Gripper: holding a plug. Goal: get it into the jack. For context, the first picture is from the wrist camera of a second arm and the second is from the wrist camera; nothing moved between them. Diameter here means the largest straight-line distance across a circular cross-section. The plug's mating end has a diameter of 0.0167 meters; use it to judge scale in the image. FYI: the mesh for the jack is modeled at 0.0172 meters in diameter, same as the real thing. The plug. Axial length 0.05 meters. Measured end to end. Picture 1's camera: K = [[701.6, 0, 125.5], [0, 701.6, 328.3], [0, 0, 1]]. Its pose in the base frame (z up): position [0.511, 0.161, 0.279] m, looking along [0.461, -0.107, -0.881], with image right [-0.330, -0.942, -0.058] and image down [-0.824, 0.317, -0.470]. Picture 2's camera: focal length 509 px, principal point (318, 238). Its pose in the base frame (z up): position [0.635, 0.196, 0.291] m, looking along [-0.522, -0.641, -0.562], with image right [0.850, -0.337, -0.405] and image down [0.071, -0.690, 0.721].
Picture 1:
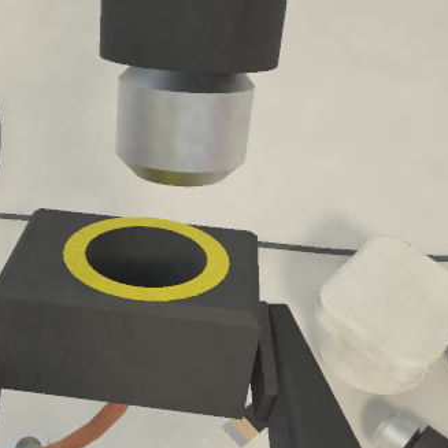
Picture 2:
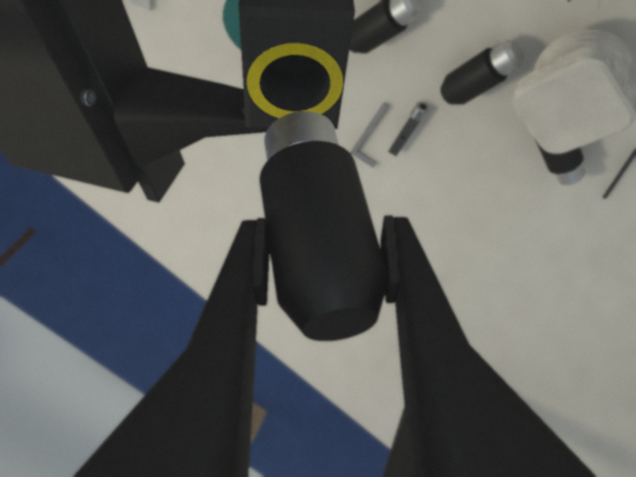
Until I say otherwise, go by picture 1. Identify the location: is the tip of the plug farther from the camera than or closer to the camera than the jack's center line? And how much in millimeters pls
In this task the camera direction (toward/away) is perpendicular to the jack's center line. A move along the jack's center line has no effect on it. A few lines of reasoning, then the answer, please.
Picture 1: leading end at (178, 173), jack at (146, 255)
Picture 2: leading end at (298, 131), jack at (295, 84)
Let g be the gap along the axis, d the offset away from picture 1's camera, and s the offset to the right in picture 1
s ≈ 3.3 mm
In picture 1 it looks 10.9 mm out along the axis: 0.87 g + 0.49 d - 0.01 s = 10.9
In picture 2 it looks 0.4 mm across the axis (right is positive): 1.0 d - 0.01 s = 0.4
Solving: g = 12.3 mm, d = 0.4 mm
=> 0.4 mm farther

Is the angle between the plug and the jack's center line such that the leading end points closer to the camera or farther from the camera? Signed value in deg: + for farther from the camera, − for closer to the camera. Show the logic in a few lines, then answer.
If it were straight, the plug would be seen about 67° from end-on
It's seen about 74° from end-on
Its tail end leans 74 - 67 = 7° farther from the camera, so its leading end points closer to the camera
=> -7
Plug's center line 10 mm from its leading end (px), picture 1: (185, 93)
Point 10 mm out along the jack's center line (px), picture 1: (151, 188)
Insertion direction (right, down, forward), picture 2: [-0.04, -0.84, 0.54]
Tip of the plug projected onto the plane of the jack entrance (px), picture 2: (297, 95)
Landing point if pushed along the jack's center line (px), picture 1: (170, 255)
